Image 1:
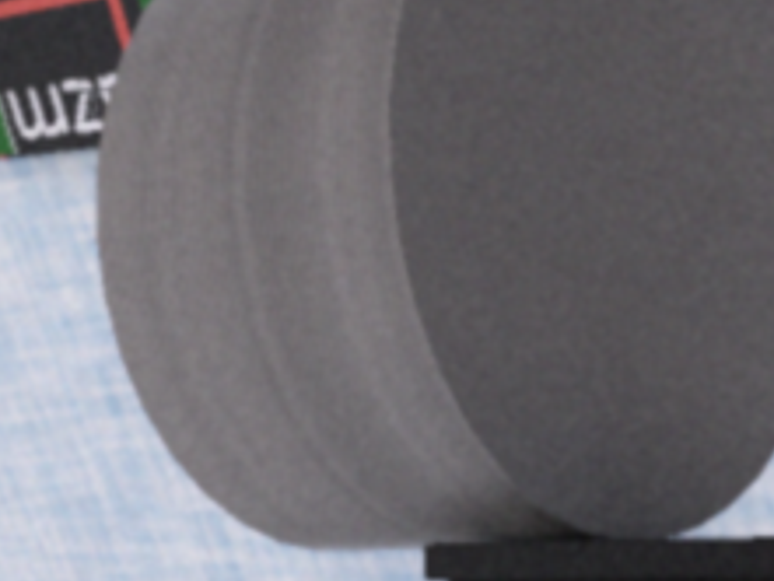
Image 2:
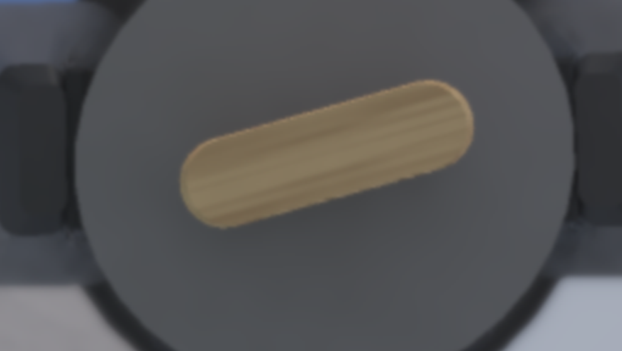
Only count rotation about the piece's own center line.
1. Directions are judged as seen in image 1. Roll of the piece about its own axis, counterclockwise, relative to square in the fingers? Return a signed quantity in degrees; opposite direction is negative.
-15
